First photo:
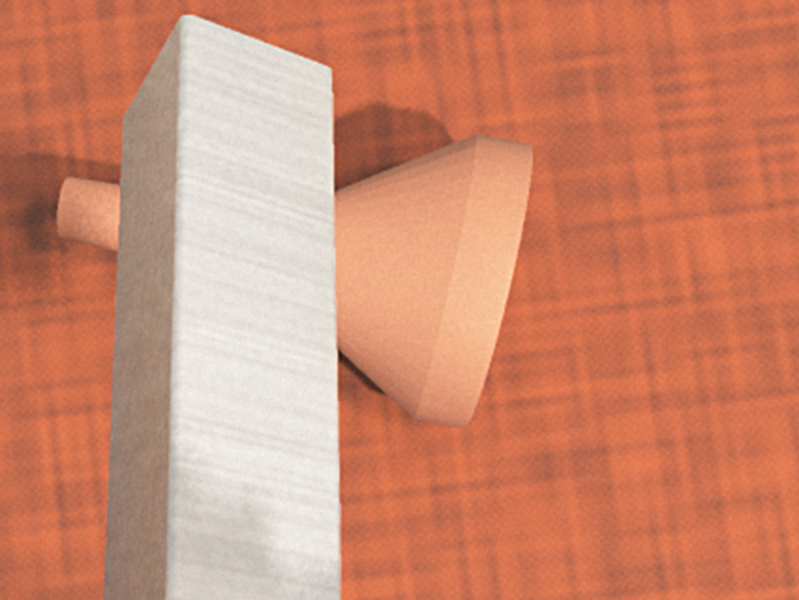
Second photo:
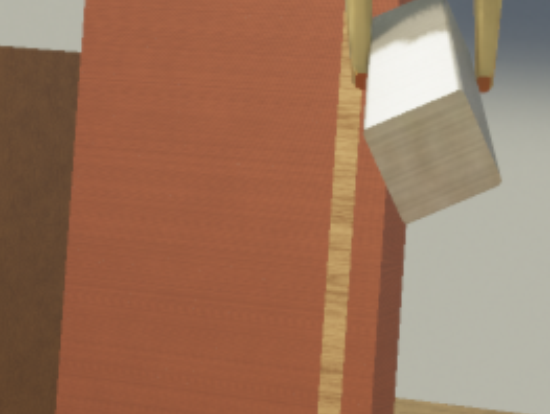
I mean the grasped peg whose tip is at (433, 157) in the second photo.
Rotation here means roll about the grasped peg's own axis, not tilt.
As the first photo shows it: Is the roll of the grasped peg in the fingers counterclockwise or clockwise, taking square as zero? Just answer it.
clockwise
